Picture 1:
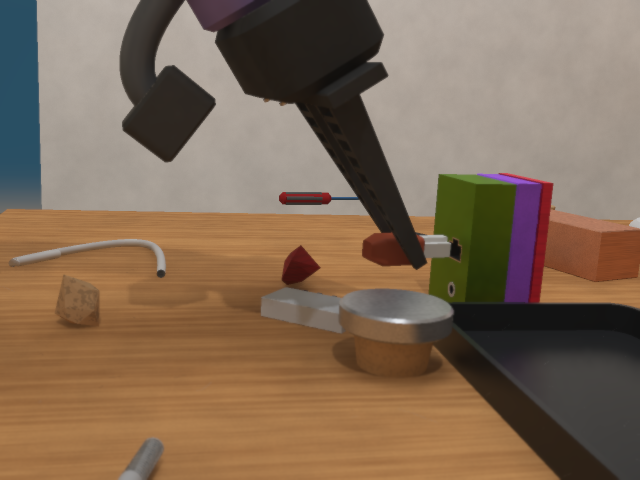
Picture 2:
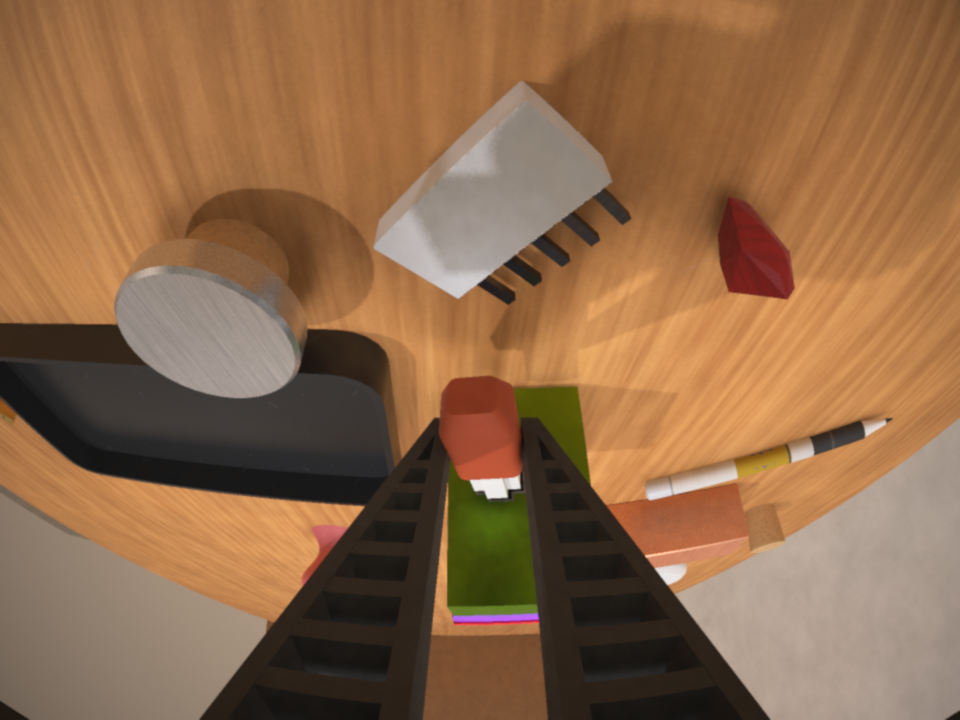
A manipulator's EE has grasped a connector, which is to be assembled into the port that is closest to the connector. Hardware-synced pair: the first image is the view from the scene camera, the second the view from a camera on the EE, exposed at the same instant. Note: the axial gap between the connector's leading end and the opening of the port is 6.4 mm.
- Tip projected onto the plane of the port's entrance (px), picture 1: [456, 247]
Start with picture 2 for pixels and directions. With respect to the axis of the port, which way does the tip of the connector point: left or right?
Right
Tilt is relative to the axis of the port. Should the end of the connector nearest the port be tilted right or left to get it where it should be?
left
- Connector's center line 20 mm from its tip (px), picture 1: [407, 248]
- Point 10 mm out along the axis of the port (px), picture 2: [500, 464]
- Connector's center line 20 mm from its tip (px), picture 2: [487, 444]
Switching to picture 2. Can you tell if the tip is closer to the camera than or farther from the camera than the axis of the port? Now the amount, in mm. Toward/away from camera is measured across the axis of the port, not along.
2.3 mm closer
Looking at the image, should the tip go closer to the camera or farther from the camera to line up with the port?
Farther
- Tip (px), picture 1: [443, 247]
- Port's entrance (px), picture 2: [500, 479]
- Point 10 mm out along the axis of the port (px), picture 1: [435, 251]
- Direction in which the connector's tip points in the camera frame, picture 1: [0.92, -0.03, 0.39]
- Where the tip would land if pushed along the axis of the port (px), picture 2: [497, 487]
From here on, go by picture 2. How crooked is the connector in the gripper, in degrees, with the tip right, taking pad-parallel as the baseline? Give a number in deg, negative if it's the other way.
+8
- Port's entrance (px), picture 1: [454, 251]
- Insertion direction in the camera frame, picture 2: [0.02, 0.59, 0.80]
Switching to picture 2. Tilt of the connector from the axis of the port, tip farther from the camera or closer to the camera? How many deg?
0°
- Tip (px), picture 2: [497, 478]
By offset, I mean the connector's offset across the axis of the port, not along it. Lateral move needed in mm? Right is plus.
0.8 mm
